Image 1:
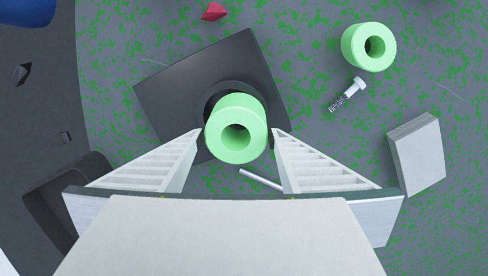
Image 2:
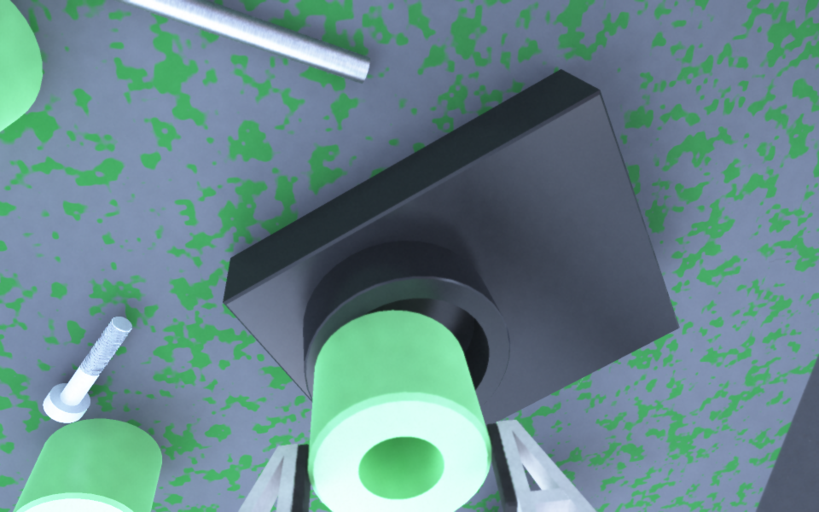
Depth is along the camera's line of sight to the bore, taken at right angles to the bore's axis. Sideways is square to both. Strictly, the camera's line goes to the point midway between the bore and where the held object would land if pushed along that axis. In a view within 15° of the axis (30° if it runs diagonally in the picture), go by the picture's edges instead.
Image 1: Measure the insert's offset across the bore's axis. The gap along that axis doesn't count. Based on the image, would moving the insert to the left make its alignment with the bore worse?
No
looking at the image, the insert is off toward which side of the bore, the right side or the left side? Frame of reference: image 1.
the right side
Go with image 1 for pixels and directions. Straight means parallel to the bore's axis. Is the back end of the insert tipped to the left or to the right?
right
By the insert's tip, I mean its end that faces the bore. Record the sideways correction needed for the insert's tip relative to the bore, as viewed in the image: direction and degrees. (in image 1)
Right, 5°
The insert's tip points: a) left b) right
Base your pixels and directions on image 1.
a
